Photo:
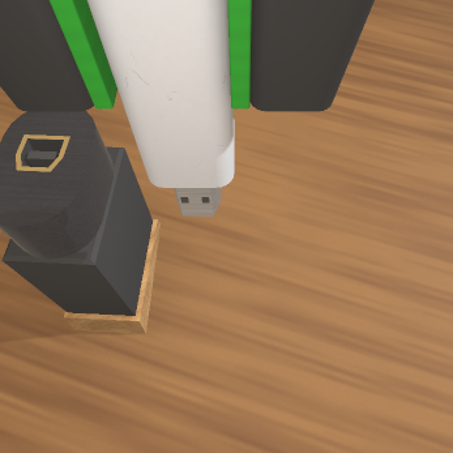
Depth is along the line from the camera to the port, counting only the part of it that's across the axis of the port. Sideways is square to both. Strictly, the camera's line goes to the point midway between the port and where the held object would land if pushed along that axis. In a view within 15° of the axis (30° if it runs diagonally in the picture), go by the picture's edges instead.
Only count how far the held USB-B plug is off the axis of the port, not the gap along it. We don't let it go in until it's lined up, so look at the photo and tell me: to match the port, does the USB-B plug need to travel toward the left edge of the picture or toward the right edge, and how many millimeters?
Toward the left edge, 24 mm
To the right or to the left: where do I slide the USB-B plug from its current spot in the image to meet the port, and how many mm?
To the left, 24 mm
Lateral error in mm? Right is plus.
24 mm
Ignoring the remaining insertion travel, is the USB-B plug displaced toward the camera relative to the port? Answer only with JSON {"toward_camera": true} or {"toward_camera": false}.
{"toward_camera": true}
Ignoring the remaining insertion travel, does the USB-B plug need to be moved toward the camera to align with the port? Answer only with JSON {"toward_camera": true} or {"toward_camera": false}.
{"toward_camera": false}
